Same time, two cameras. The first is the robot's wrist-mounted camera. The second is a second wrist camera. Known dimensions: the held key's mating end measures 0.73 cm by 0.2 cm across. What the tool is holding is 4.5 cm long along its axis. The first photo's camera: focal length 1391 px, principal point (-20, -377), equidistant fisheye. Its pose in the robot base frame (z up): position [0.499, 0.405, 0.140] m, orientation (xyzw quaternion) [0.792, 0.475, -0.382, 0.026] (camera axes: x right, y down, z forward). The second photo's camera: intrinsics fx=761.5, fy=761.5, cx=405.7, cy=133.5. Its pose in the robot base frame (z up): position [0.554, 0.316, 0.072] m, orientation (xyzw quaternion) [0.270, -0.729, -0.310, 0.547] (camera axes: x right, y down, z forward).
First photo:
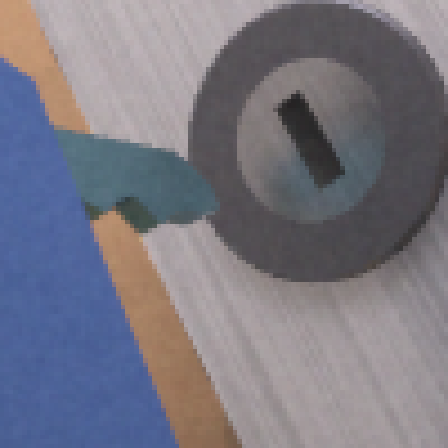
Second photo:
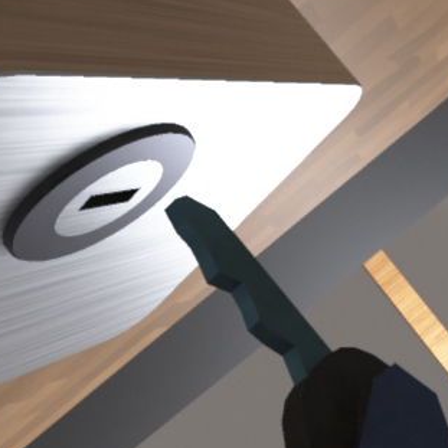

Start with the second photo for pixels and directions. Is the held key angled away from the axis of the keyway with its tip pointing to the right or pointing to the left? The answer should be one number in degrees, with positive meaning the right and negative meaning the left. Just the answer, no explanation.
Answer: -3
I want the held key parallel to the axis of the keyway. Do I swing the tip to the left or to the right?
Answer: right
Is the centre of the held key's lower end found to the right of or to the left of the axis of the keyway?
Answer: right
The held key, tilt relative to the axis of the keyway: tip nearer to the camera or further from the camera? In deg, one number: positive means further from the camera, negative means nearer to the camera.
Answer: -5
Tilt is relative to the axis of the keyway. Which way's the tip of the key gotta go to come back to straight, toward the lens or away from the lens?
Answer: Away
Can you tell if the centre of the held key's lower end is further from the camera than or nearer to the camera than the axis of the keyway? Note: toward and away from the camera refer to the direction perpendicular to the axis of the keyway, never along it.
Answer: nearer
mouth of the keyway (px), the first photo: (309, 140)
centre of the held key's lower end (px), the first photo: (204, 201)
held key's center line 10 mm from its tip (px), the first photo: (130, 190)
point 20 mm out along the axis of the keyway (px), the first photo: (180, 134)
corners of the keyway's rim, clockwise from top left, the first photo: (274, 107), (300, 89), (346, 173), (319, 191)
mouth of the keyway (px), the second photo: (110, 198)
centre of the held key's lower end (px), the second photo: (175, 202)
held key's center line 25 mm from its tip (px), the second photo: (322, 382)
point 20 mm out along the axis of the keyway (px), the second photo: (210, 338)
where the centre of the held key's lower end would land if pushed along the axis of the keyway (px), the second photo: (141, 156)
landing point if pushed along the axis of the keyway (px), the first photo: (244, 199)
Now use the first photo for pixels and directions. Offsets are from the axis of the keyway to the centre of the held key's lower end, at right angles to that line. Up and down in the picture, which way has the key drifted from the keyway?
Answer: Down
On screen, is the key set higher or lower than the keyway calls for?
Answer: lower
